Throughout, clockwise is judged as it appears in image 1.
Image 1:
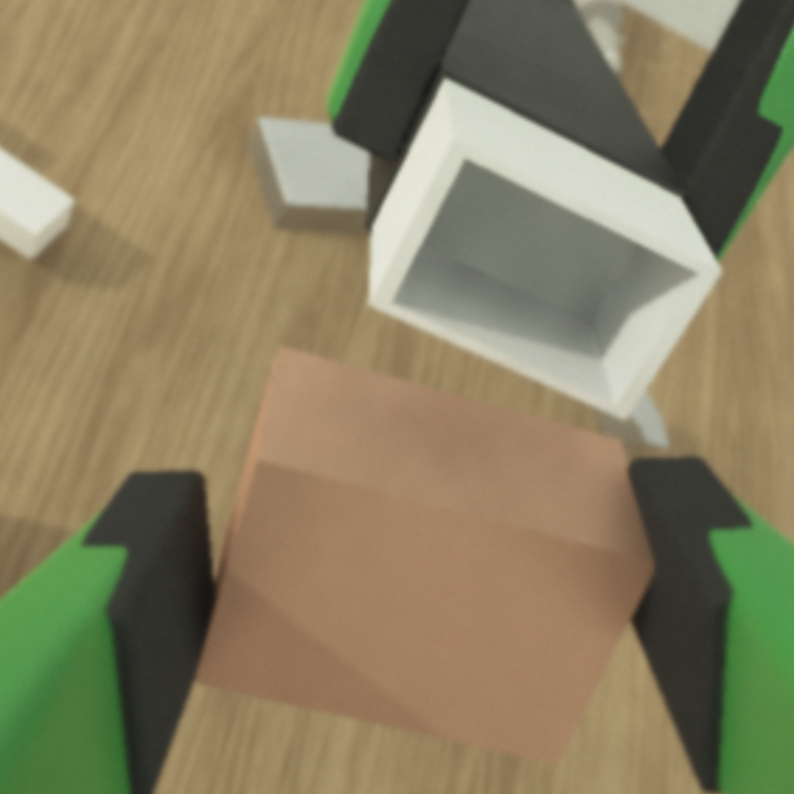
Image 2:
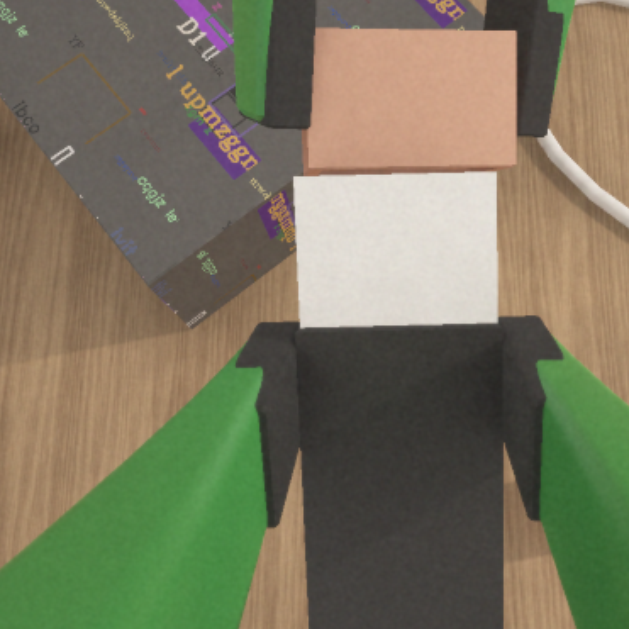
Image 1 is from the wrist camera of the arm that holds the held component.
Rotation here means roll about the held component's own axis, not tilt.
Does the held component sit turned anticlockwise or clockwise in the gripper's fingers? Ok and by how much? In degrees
19° clockwise
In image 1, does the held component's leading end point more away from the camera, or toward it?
away
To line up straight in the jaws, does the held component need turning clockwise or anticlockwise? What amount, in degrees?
19° anticlockwise
